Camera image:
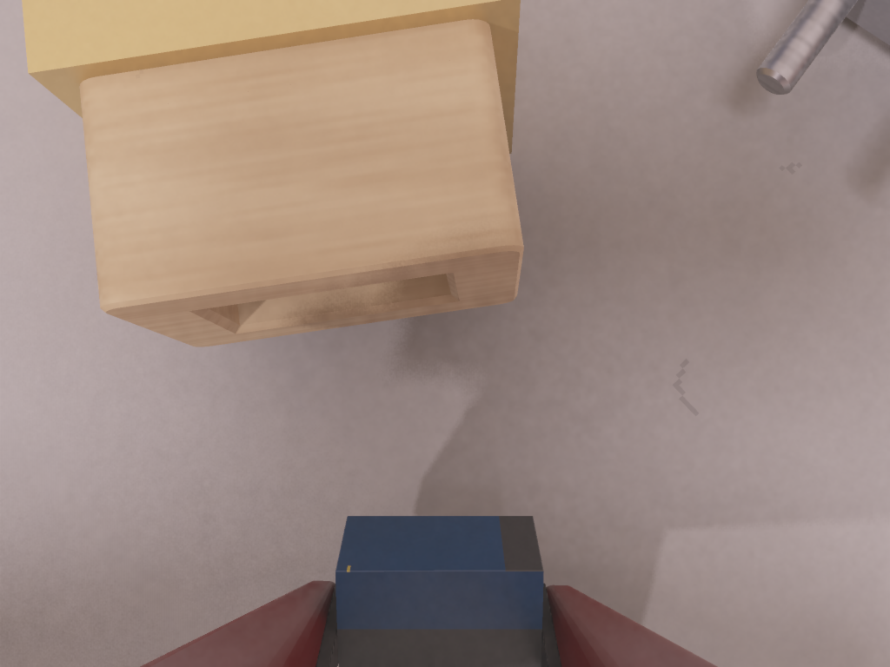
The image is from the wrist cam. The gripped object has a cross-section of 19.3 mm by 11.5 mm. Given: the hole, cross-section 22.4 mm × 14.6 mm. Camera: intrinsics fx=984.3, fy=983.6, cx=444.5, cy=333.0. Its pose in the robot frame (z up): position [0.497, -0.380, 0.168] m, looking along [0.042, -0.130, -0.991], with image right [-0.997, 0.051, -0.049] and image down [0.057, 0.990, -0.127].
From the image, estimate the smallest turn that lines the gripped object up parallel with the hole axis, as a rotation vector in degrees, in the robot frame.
[23, 2, 9]
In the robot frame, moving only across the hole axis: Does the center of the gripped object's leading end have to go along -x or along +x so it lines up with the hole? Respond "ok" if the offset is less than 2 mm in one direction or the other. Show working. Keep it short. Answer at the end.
Move right ≈ -7.1 mm, along [-0.99, -0.09, -0.10]
Move to the far side ≈ -4.0 mm, along [0.10, 0.01, -0.99]
x: -7.1 × -0.99 + -4.0 × 0.1 = 6.6 mm
Answer: +x
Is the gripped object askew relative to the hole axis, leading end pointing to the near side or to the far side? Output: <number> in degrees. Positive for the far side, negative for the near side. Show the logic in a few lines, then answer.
If it were straight, the gripped object would be seen about 94° from end-on
It's seen about 117° from end-on
Its rear end leans 117 - 94 = 23° to the far side, so its leading end points to the near side
Answer: -23
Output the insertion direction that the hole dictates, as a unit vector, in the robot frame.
[0.09, -1.00, 0.00]
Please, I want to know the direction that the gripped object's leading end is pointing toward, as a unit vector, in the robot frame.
[-0.07, -0.92, 0.39]
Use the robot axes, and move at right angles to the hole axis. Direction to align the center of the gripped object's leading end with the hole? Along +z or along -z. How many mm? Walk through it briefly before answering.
Move right ≈ -7.1 mm, along [-0.99, -0.09, -0.10]
Move to the far side ≈ -4.0 mm, along [0.10, 0.01, -0.99]
z: -7.1 × -0.1 + -4.0 × -0.99 = 4.7 mm
Answer: +z, 4.7 mm
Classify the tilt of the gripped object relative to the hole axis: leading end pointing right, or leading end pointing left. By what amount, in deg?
right, 6 degrees
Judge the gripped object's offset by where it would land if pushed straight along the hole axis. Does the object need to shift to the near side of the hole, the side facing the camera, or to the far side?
near
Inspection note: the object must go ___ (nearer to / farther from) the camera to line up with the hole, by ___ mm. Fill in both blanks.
Nearer to, 4.0 mm
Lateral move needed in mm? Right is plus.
-7.1 mm
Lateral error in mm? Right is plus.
7.1 mm
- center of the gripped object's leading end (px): [439, 541]
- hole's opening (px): [335, 305]
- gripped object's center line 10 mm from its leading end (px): [440, 631]
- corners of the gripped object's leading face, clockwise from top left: [347, 515], [533, 515], [543, 570], [335, 570]
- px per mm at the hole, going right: 10.4
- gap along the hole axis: 23.9 mm
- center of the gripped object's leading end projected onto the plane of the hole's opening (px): [407, 303]
